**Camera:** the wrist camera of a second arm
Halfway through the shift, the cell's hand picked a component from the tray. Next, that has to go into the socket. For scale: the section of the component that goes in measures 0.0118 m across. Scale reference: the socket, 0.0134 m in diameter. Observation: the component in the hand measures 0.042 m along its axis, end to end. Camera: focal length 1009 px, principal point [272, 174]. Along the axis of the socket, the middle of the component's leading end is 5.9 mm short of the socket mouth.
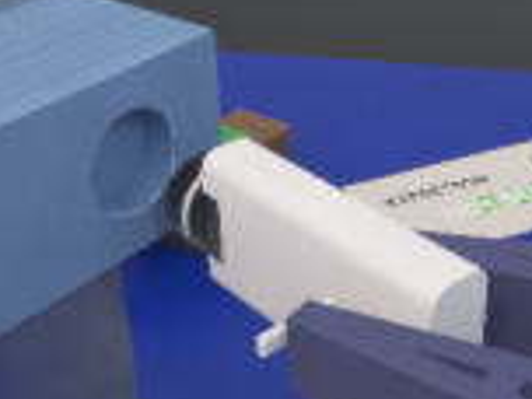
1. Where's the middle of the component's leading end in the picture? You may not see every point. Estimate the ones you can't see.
[202, 192]
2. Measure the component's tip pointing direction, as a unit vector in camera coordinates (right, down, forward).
[-0.63, -0.37, 0.68]
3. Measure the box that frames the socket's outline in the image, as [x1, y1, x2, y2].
[93, 109, 175, 213]
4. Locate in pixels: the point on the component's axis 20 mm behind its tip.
[308, 260]
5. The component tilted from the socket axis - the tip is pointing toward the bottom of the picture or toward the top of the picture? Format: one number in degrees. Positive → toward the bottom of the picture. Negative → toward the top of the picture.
-7
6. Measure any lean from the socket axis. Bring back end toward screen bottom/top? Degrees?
Toward screen top, 7°
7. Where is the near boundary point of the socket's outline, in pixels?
[99, 146]
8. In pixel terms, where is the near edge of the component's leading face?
[172, 178]
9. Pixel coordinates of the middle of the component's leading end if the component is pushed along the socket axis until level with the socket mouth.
[169, 178]
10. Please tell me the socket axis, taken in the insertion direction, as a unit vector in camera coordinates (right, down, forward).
[-0.76, -0.29, 0.58]
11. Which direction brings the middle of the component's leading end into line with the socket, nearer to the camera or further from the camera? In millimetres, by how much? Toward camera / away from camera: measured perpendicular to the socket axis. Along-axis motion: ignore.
Nearer, 7.0 mm
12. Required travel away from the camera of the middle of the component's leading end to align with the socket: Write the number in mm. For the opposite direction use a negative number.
-7.0
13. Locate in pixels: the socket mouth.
[135, 162]
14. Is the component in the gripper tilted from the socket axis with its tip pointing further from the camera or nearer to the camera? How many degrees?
Further, 7°
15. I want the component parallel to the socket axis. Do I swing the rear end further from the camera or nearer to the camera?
Further
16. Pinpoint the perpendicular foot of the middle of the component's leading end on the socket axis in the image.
[169, 176]
